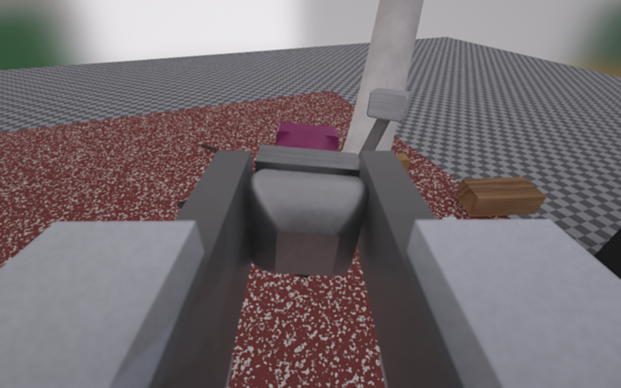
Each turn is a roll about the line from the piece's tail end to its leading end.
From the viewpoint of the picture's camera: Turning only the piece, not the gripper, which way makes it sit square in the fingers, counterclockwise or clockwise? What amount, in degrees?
counterclockwise, 6°
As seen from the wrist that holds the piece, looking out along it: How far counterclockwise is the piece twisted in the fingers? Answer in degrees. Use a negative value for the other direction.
-6
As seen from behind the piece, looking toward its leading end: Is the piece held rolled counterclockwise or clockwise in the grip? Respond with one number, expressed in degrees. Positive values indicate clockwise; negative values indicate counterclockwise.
6
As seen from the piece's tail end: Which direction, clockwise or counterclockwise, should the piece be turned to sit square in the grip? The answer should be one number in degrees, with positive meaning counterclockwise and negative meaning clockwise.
6
